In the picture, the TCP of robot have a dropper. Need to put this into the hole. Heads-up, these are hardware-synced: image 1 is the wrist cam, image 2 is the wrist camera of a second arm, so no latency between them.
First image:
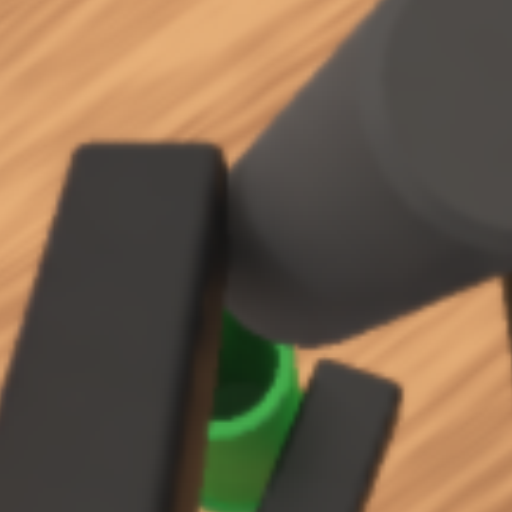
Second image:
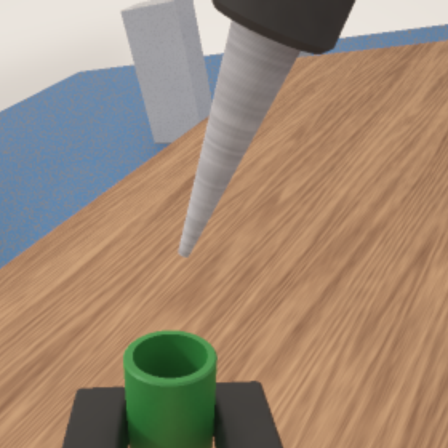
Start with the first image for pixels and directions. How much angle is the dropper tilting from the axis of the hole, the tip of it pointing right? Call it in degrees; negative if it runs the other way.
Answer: -12
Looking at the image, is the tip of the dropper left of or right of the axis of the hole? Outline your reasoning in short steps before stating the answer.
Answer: Tip at [228, 298], hole at [216, 360]
Gap along the axis ≈ 18.8 mm
Pushed straight in, it lands at [242, 354]
Its miss has a component of 26.0 px right
Scale that way ≈ 9.35 px/mm
Offset = 26.0 / 9.35 = 2.8 mm
=> Right
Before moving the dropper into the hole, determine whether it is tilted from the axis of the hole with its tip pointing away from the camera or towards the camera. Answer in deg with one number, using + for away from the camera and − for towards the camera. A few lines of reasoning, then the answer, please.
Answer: Tip at [228, 298]
50 mm back along its center line: [361, 202]
If it were straight, that would be at [170, 63]
The difference has a component of 167.9 px towards the camera
At about 13.37 px/mm, that's 167.9 / 13.37 = 12.6 mm
Its back end leans asin(12.6 / 50) = 15° that way, so its tip points away from the camera
=> 15
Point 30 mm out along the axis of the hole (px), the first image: [188, 264]
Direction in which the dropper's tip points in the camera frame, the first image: [-0.27, 0.22, 0.94]
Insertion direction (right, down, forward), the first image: [0.00, 0.41, 0.91]
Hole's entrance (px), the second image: [170, 354]
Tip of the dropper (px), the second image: [183, 253]
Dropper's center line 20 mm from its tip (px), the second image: [230, 130]
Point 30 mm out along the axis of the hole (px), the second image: [168, 187]
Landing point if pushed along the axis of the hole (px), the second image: [183, 349]
